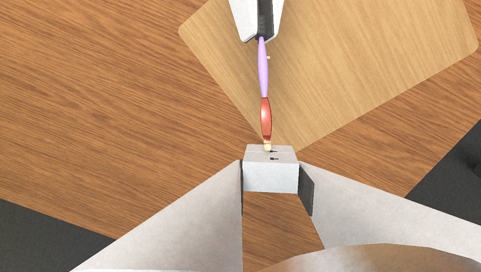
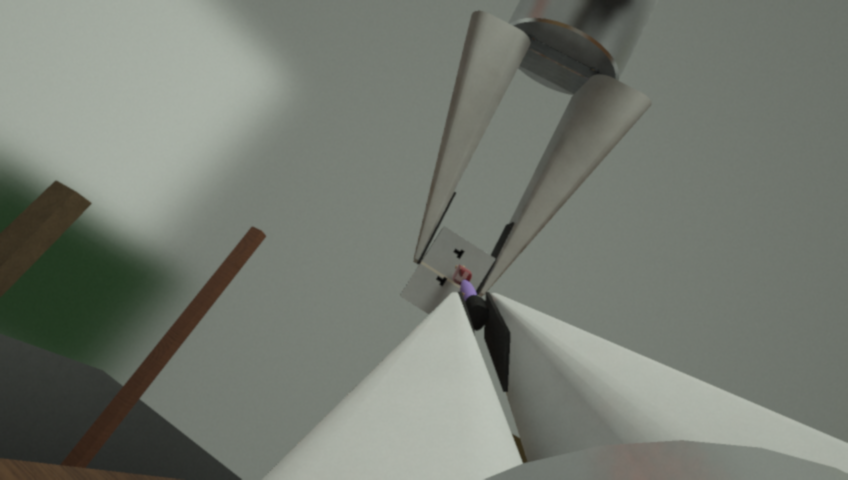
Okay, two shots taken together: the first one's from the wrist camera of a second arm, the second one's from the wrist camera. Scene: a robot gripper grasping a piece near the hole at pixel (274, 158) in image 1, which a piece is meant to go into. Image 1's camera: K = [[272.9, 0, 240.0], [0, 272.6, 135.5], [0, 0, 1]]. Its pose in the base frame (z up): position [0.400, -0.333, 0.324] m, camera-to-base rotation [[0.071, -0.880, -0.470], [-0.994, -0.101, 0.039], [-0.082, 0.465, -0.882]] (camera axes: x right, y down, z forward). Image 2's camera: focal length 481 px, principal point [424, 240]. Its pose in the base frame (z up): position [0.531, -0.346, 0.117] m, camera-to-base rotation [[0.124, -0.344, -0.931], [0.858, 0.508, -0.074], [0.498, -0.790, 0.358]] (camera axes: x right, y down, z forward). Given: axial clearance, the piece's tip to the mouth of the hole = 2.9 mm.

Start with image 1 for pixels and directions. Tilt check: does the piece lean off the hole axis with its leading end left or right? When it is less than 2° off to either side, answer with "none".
Right

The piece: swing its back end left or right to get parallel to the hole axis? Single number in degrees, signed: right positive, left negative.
6

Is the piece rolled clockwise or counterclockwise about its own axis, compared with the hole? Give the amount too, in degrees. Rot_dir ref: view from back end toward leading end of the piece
Unclear from this view: somewhere between 12° clockwise and 17° counterclockwise. A closer look or another angle would help.

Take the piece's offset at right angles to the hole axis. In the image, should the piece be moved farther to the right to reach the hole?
Yes

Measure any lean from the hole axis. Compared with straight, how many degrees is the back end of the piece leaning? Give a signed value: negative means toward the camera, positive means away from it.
+12°

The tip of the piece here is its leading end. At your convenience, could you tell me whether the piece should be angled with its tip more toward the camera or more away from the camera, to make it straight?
Away

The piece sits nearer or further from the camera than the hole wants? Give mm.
Further, 5.7 mm.

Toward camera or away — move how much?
5.7 mm toward the camera.
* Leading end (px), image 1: [267, 150]
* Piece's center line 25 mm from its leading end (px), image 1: [265, 105]
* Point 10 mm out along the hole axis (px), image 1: [275, 140]
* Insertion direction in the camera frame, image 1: [-0.02, 0.98, 0.20]
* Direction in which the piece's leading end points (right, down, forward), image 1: [0.05, 1.00, -0.02]
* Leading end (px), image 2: [458, 267]
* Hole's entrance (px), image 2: [458, 252]
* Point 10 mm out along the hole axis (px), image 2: [460, 251]
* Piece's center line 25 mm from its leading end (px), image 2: [463, 280]
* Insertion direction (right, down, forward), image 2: [-0.05, 0.07, 1.00]
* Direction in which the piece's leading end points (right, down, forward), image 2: [0.00, -0.16, 0.99]
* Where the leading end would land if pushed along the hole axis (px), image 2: [458, 267]
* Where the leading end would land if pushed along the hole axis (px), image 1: [267, 155]

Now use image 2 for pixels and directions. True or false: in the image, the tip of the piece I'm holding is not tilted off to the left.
True

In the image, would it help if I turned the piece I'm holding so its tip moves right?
No
